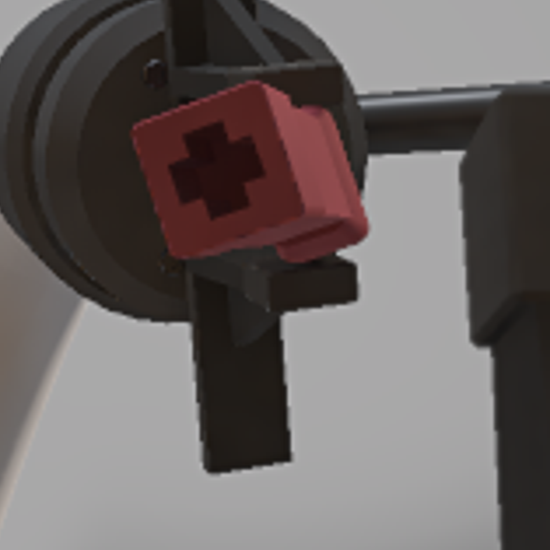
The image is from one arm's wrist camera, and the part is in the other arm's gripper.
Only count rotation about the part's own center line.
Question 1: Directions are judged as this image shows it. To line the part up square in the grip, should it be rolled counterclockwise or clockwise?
clockwise

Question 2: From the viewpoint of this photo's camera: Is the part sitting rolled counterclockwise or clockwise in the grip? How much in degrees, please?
counterclockwise, 16 degrees

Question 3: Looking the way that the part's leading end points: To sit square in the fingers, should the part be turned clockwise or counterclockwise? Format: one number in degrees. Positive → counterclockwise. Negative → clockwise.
16
